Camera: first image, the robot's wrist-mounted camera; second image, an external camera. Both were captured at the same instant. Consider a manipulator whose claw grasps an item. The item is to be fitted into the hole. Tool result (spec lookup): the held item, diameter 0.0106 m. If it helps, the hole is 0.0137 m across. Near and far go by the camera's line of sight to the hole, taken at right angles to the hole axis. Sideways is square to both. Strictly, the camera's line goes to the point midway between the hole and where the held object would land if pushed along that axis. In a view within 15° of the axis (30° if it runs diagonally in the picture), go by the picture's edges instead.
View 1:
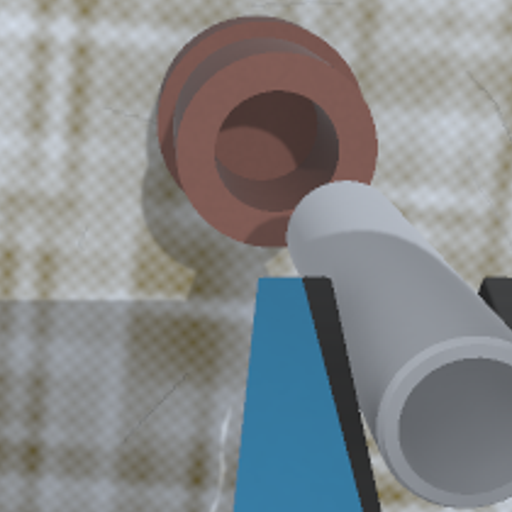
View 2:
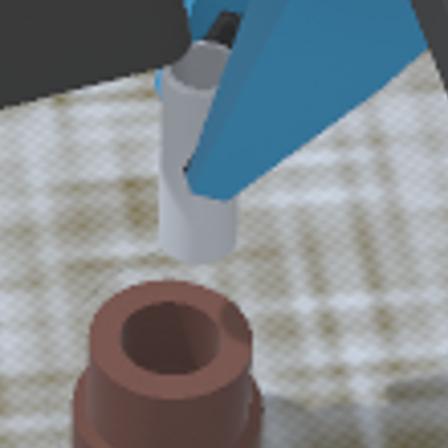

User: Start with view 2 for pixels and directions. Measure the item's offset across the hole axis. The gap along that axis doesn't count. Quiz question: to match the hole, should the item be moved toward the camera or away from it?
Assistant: Toward it
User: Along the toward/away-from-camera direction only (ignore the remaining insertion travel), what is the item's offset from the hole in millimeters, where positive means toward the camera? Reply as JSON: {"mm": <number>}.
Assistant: {"mm": -5.1}
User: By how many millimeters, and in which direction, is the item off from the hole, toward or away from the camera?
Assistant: 5.1 mm away from the camera
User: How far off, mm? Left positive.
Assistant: -3.0 mm
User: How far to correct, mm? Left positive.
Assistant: 3.0 mm
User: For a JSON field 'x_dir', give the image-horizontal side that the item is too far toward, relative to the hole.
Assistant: right
